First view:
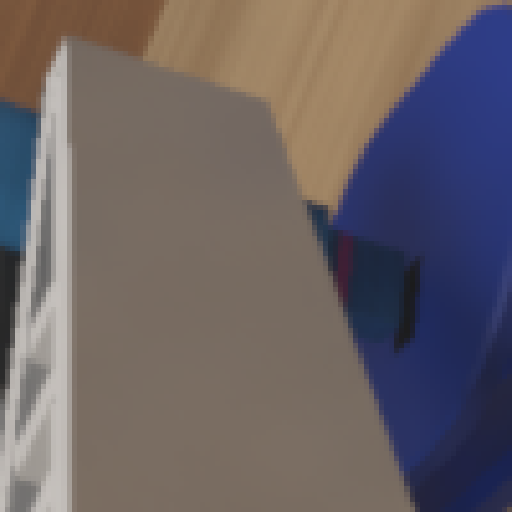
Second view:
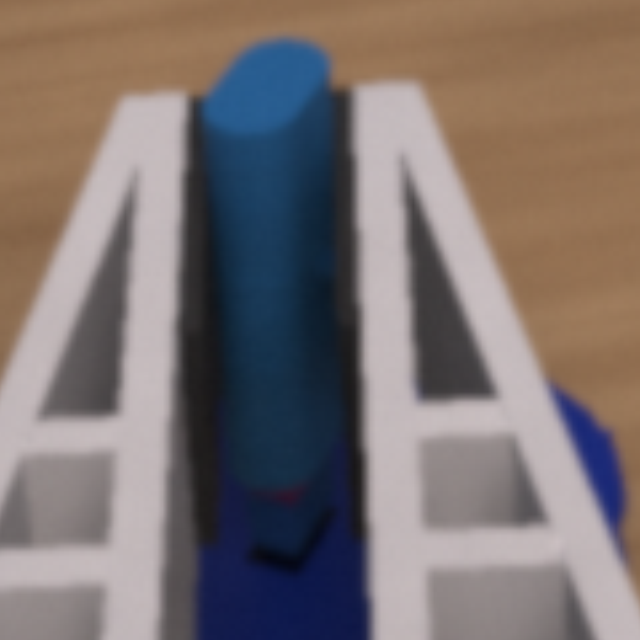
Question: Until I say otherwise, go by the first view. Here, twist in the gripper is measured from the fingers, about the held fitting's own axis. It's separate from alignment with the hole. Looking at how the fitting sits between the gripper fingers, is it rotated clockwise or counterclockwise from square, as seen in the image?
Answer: Clockwise

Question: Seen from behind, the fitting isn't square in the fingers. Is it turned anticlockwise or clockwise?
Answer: clockwise

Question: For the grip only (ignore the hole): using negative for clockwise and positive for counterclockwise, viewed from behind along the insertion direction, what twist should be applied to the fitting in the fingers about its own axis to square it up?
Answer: 24.6°
